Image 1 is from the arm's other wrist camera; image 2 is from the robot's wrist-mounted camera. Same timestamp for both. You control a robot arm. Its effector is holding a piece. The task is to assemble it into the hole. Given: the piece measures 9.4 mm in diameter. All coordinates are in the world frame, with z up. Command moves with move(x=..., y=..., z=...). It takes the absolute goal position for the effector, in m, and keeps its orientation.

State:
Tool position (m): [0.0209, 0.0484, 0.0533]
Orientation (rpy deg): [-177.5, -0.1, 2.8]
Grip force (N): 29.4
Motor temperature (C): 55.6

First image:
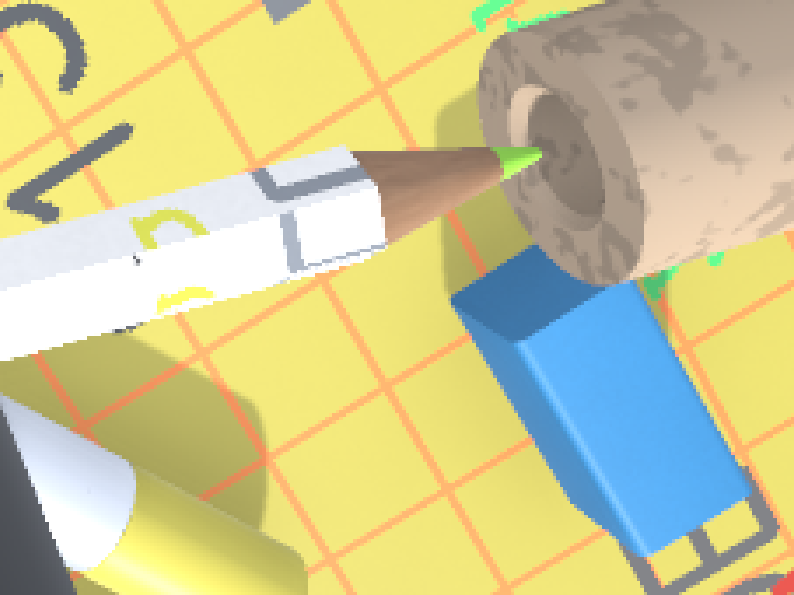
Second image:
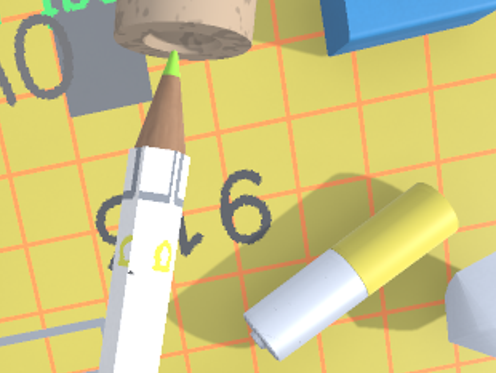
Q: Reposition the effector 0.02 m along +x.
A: move(x=0.0409, y=0.0484, z=0.0533)
